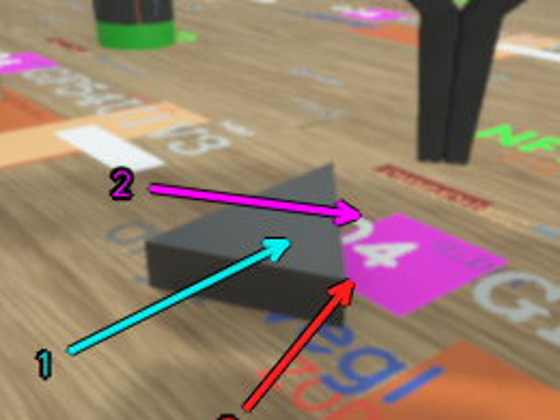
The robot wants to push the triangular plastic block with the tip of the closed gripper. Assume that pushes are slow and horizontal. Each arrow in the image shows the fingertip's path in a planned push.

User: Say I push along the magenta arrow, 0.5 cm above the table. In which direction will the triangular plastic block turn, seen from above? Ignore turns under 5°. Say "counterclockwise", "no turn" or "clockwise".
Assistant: clockwise
